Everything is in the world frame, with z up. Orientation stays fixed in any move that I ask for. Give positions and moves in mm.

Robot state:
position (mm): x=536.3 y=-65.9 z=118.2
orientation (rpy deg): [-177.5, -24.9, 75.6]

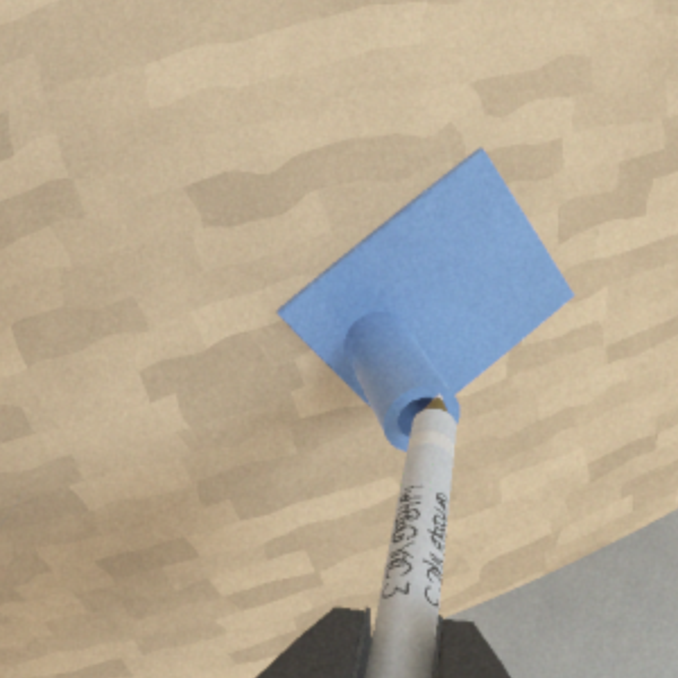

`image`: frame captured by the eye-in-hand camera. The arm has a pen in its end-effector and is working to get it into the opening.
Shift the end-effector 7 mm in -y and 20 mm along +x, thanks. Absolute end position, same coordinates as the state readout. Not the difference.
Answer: x=556.3 y=-72.9 z=118.2
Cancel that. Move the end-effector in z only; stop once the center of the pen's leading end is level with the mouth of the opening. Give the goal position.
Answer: x=536.3 y=-65.9 z=116.9
